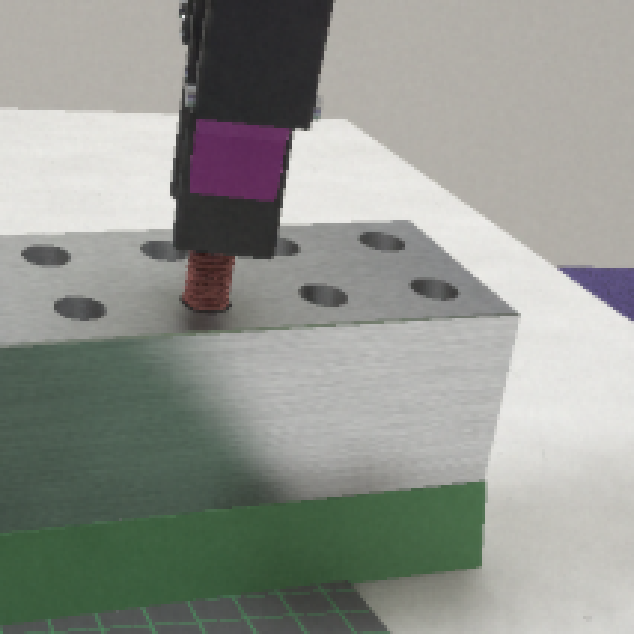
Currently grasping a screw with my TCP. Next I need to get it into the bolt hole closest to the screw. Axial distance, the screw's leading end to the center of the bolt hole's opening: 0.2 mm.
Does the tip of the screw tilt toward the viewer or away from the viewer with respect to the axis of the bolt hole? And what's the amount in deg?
0°

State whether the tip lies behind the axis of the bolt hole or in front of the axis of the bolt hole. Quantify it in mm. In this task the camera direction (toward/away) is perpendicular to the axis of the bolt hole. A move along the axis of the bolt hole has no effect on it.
Behind, 0.1 mm
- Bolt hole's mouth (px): [205, 301]
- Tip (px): [205, 300]
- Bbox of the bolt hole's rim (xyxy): [179, 289, 231, 313]
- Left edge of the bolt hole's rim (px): [179, 297]
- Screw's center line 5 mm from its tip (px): [208, 278]
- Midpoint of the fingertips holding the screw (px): [219, 220]
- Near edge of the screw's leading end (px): [204, 310]
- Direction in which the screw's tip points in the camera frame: [-0.11, 0.94, 0.33]
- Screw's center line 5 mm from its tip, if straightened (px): [208, 278]
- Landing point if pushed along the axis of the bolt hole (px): [205, 301]
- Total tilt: 0°
